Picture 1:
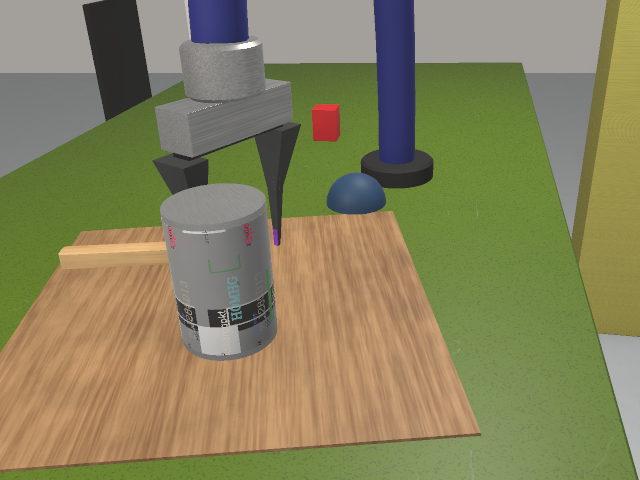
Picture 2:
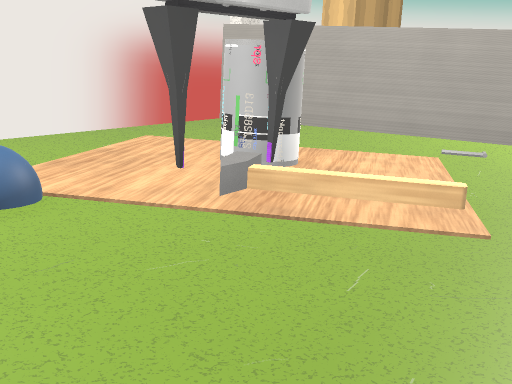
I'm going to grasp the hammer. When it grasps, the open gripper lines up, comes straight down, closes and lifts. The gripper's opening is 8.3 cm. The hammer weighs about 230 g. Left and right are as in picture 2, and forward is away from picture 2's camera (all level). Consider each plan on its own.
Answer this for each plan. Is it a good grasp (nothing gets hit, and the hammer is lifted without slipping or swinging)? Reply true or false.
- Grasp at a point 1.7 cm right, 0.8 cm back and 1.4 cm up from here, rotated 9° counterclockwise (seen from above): false
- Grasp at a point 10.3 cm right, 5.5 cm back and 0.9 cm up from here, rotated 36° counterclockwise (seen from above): false
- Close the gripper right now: false
